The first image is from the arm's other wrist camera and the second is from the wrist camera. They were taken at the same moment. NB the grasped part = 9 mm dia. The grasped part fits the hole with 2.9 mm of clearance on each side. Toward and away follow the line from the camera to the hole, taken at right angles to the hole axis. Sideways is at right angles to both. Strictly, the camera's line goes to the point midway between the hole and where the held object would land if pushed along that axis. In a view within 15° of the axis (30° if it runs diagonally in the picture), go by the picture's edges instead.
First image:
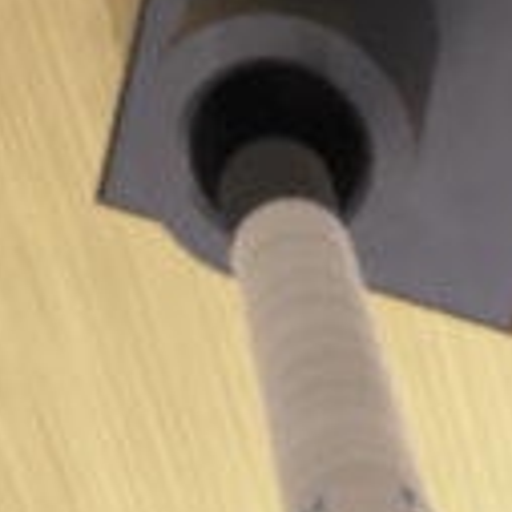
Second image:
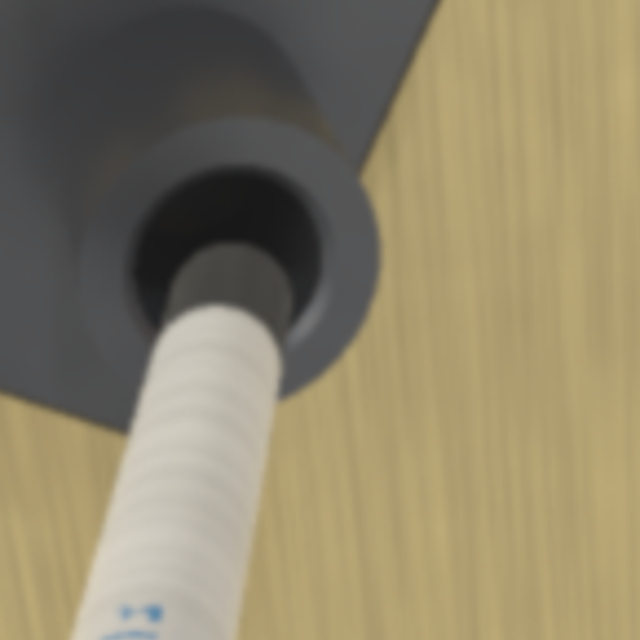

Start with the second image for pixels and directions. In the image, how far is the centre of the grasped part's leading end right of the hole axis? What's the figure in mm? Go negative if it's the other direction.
-0.6
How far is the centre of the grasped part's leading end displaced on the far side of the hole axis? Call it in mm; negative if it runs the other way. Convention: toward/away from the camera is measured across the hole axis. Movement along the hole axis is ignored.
-0.6
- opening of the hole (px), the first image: (274, 156)
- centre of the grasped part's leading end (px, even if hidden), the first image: (274, 188)
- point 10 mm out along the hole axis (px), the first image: (260, 198)
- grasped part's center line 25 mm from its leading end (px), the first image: (304, 307)
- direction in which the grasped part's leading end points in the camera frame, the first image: [-0.20, -0.54, 0.82]
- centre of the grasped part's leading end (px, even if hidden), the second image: (231, 298)
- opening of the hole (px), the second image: (229, 271)
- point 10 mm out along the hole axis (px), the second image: (246, 316)
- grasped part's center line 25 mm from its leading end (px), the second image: (203, 423)
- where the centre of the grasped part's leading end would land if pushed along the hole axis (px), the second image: (220, 267)
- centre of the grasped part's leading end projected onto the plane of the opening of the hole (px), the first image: (283, 159)
